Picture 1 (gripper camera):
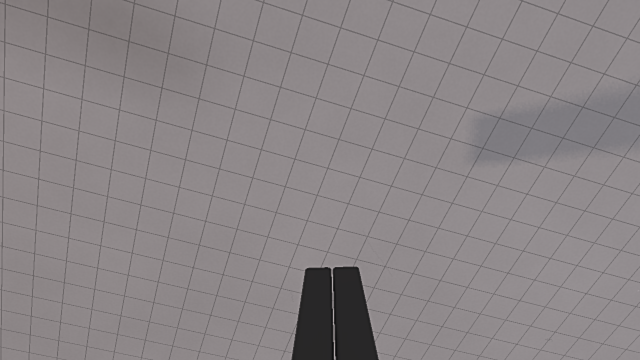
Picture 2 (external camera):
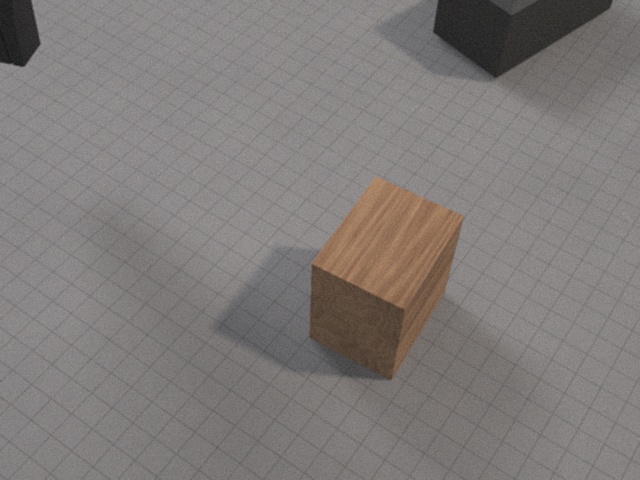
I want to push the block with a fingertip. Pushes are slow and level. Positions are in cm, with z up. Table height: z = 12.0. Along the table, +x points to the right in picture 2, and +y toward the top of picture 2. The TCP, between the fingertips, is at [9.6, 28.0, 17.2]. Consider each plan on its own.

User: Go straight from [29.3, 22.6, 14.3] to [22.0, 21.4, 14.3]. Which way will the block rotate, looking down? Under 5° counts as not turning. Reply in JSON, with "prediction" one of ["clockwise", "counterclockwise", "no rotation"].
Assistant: {"prediction": "counterclockwise"}

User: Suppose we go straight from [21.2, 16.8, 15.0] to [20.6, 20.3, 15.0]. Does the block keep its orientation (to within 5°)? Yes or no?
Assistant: No

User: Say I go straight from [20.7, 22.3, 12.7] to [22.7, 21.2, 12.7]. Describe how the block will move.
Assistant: It slides, and turns clockwise by about 20° (seen from above).

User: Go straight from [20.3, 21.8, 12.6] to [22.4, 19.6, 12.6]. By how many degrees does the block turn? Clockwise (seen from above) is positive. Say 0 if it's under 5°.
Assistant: -16

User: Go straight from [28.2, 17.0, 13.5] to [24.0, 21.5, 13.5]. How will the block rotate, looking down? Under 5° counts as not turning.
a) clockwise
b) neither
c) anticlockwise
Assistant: c

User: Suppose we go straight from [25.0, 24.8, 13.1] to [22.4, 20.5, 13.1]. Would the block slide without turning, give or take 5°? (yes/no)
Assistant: no

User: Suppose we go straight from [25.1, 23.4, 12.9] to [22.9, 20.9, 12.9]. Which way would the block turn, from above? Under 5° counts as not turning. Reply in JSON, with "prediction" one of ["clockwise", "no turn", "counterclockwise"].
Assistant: {"prediction": "counterclockwise"}

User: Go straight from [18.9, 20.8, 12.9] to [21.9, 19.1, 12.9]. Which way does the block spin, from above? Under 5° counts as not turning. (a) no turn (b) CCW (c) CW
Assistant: b

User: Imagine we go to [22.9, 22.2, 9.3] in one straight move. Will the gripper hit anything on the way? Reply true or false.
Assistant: true

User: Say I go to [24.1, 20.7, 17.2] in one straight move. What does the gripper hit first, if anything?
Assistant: Nothing
